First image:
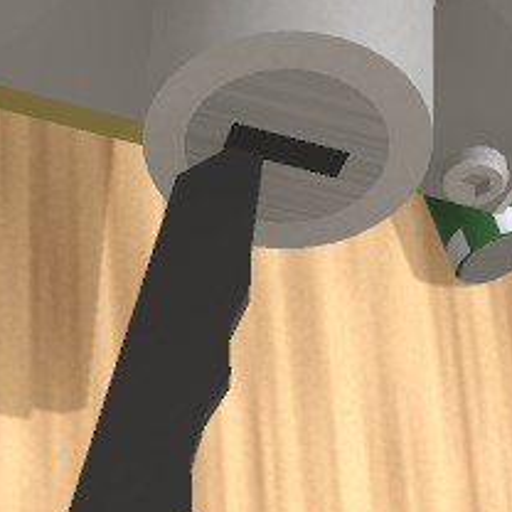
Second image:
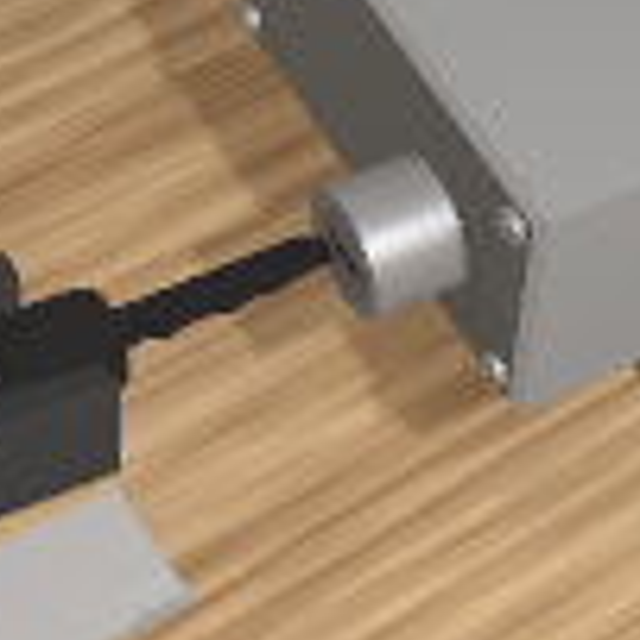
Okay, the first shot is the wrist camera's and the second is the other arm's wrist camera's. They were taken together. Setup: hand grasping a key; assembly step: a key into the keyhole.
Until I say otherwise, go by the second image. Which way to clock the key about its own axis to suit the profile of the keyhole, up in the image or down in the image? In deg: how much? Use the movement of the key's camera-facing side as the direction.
15° down

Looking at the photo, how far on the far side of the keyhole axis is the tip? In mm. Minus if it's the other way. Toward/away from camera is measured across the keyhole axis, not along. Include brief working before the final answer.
The second image: tip at [330, 249], keyhole at [343, 254]
The first image: tip at [245, 161], keyhole at [286, 150]
Let g be the gap along the axis, d the offset away from the second image's camera, and s the offset downward in the second image
s ≈ -1.4 mm
In the second image it looks 1.3 mm out along the axis: 0.95 g + 0.3 d = 1.3
In the first image it looks -2.8 mm across the axis (right is positive): -0.79 d + 0.62 s = -2.8
Solving: g = 0.6 mm, d = 2.4 mm
Answer: 2.4

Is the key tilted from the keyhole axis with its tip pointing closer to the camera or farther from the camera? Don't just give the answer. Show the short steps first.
If it were straight, the key would be seen about 73° from end-on
It's seen about 89° from end-on
Its back end leans 89 - 73 = 16° farther from the camera, so its tip points closer to the camera
Answer: closer
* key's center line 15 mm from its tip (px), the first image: [184, 355]
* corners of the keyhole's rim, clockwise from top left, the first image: [233, 121], [350, 152], [336, 178], [221, 148]
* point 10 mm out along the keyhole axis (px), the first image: [279, 268]
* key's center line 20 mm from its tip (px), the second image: [198, 301]
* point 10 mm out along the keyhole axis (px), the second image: [279, 280]
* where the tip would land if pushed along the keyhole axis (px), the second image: [334, 247]
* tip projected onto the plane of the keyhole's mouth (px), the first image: [246, 153]

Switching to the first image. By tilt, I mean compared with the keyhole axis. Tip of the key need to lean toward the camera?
No

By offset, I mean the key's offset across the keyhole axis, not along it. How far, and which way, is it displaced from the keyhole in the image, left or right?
2.8 mm left
